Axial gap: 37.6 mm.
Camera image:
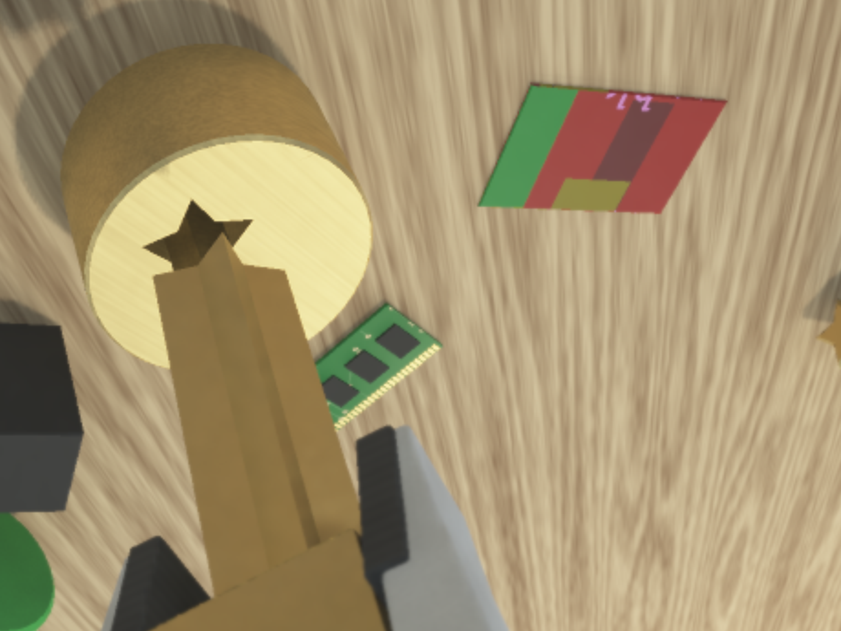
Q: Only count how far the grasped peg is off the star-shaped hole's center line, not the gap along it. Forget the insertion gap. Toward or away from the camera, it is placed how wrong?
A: Too much toward the camera
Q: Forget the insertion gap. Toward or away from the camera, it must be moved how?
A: Away from the camera
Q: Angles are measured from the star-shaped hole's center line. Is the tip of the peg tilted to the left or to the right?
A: The tip is tilted to the right.
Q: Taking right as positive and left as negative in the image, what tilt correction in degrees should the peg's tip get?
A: -3.6°
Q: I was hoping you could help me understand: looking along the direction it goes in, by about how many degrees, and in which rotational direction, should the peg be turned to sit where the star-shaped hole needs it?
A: 11.5° counterclockwise
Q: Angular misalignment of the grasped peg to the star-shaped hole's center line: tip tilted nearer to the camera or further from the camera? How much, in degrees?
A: further, 2.7 degrees
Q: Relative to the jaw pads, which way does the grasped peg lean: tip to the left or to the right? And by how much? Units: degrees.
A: left, 2.7 degrees
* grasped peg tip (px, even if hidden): [217, 286]
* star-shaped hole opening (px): [200, 247]
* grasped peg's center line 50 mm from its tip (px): [263, 468]
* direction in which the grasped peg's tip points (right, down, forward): [-0.21, -0.77, 0.61]
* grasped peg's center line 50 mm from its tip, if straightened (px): [283, 471]
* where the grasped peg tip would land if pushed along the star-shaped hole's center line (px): [178, 176]
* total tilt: 4.6 degrees
